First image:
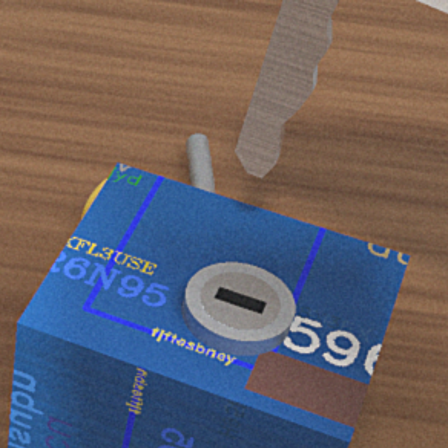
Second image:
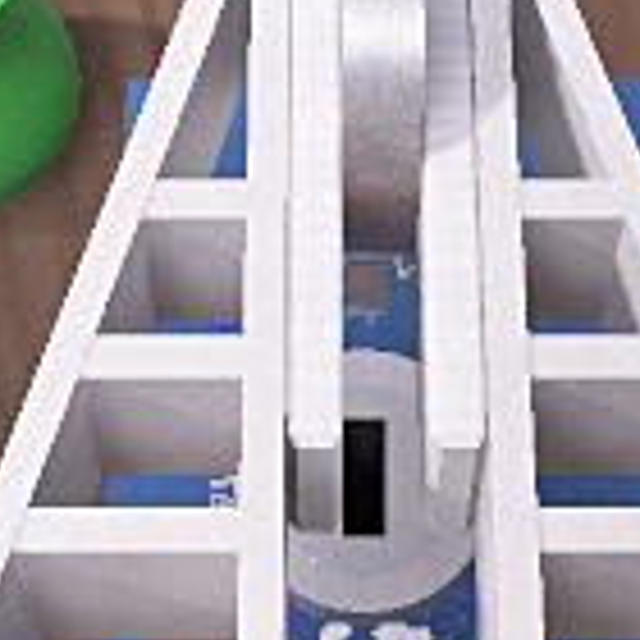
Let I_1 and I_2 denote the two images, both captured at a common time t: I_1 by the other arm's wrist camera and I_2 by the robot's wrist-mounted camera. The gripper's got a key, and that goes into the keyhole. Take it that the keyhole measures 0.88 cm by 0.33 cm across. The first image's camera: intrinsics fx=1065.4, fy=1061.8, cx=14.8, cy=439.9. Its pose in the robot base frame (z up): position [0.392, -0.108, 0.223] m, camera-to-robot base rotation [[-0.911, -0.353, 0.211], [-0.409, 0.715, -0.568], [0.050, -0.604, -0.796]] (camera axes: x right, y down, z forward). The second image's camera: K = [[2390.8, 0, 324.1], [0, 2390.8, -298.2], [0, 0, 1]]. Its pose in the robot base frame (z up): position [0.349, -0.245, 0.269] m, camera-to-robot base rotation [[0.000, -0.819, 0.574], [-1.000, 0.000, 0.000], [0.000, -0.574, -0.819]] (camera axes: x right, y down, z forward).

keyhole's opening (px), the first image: (240,300)
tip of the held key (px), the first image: (256,170)
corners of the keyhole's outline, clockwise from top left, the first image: (219,286), (267,302), (261,314), (213,298)
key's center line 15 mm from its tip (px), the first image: (285,89)
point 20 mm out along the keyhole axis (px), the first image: (267,212)
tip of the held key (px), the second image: (365,295)
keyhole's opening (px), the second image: (364,477)
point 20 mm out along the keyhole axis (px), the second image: (367,385)
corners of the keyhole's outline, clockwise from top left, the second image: (341,418), (385,418), (387,537), (342,537)
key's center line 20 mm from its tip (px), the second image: (369,184)
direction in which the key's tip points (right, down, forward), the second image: [0.00, 0.54, 0.84]
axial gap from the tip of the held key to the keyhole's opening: 27.4 mm
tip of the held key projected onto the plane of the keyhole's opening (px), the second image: (360,430)
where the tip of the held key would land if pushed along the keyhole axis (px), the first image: (221,295)
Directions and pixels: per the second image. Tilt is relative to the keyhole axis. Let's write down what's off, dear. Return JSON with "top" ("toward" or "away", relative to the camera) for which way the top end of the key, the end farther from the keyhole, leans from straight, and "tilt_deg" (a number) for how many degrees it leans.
{"top": "toward", "tilt_deg": 3}
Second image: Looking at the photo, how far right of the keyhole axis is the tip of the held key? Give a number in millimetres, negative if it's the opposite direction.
-0.4
